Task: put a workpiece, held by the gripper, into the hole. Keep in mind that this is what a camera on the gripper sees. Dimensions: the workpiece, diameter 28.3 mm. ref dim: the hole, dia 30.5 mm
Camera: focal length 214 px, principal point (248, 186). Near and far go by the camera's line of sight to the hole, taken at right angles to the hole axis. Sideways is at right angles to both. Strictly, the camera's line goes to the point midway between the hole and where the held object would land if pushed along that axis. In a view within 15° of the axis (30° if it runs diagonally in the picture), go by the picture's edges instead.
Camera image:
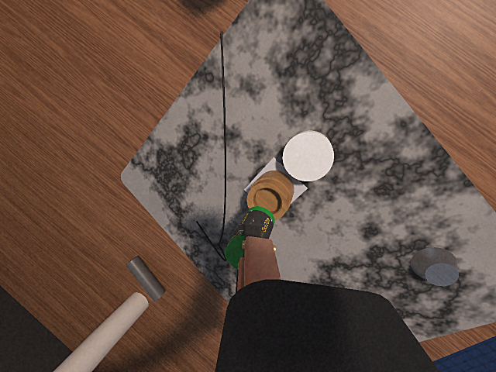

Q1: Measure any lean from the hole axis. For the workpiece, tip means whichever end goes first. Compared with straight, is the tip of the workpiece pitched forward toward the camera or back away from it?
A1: The tip is pitched forward toward the camera.

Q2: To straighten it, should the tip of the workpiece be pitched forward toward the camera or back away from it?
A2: The tip should be pitched back away from the camera.

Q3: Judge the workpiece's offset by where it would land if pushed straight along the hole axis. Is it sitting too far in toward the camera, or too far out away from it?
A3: Too far out away from it

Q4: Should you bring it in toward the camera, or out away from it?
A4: In toward the camera
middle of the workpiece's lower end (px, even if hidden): (260, 217)
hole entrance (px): (266, 202)
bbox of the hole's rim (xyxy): [252, 188, 280, 215]
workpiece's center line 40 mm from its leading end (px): (246, 246)
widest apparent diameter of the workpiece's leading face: 25 px
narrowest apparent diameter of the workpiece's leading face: 19 px
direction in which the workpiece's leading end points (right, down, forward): [0.34, -0.47, 0.81]
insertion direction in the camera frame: [0.30, -0.30, 0.91]
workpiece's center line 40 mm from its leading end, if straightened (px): (248, 239)
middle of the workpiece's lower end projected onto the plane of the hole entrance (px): (266, 207)
